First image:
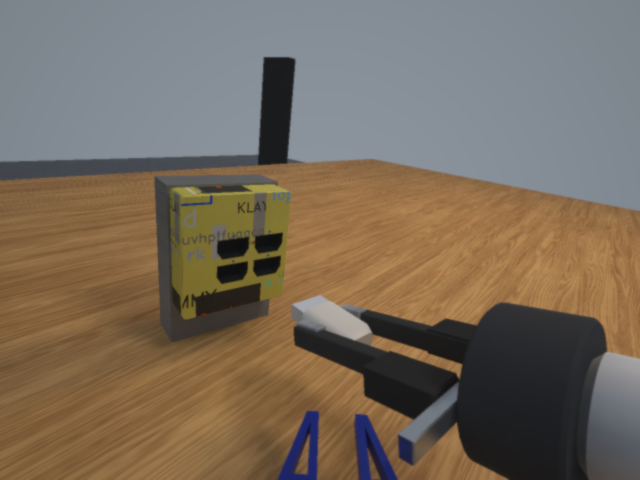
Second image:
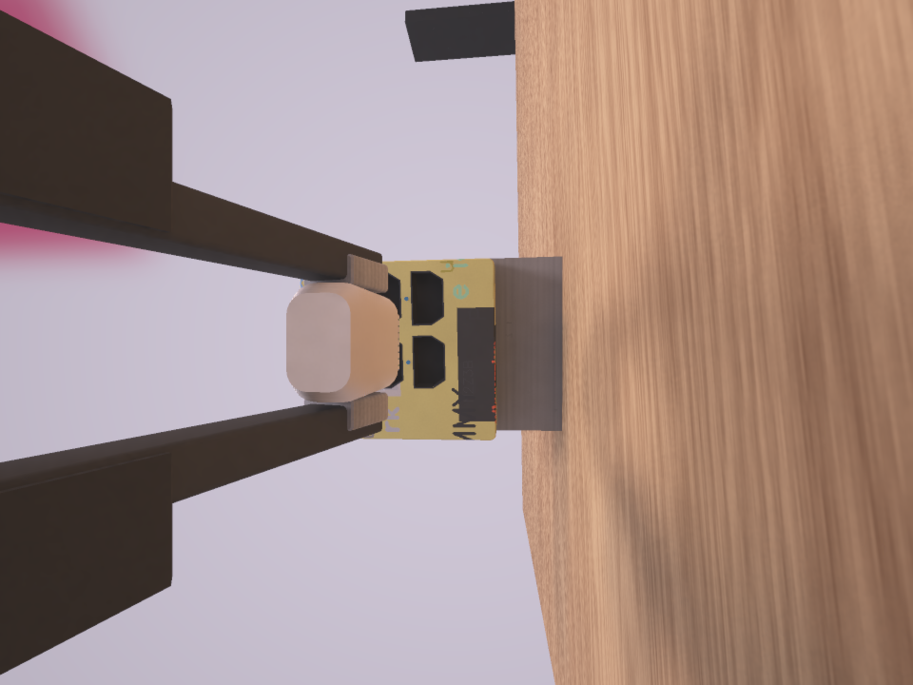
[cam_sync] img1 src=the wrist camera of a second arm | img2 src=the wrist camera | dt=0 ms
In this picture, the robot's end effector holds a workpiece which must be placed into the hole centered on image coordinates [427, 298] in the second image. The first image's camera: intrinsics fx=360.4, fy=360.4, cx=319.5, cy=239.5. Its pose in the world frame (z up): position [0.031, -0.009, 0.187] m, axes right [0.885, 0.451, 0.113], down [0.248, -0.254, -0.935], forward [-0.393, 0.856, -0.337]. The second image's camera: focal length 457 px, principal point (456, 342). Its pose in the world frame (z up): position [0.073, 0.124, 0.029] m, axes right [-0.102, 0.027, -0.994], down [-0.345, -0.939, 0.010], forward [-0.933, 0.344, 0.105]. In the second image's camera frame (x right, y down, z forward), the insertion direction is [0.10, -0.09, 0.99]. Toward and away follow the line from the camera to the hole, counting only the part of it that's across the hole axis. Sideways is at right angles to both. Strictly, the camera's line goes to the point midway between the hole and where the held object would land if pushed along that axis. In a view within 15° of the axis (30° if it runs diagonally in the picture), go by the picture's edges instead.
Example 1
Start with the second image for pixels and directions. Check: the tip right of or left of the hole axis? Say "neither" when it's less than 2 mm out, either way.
Left
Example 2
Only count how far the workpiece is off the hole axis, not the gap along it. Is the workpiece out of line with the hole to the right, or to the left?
left
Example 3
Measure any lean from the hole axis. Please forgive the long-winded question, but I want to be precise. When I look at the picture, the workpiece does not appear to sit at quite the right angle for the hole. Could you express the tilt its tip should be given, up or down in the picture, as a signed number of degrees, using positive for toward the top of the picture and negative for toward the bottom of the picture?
+5.3°
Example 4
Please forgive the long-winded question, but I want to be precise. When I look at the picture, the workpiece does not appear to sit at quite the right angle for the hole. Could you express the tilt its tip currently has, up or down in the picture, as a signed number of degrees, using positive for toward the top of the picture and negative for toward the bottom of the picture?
-5.3°
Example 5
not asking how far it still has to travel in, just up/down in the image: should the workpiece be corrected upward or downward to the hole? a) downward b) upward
b
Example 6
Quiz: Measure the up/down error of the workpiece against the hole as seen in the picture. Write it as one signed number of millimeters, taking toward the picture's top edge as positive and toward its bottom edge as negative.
-13.8 mm
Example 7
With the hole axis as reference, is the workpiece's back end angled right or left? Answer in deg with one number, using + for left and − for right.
-0.3
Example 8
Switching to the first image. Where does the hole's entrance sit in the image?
(267, 266)
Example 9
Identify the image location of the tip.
(305, 308)
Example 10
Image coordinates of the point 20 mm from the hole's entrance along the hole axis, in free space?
(280, 276)
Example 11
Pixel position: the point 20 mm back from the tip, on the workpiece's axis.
(326, 323)
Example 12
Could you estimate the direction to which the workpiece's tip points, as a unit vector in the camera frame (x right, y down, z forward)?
[-0.67, -0.33, 0.66]
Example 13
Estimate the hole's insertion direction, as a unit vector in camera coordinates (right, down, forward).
[-0.60, -0.33, 0.72]
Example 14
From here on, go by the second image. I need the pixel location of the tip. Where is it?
(378, 342)
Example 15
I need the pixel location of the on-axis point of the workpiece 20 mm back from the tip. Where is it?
(358, 342)
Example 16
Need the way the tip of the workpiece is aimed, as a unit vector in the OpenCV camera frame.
[0.10, 0.00, 1.00]
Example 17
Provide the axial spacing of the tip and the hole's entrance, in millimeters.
72.2
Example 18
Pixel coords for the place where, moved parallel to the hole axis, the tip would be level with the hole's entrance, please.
(420, 328)
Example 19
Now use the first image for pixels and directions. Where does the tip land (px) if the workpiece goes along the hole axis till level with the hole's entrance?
(251, 265)
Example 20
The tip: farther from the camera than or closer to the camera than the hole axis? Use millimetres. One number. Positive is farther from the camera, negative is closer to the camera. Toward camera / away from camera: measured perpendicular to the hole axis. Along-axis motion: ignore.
-12.6
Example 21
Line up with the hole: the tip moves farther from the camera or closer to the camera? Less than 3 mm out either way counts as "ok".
Farther
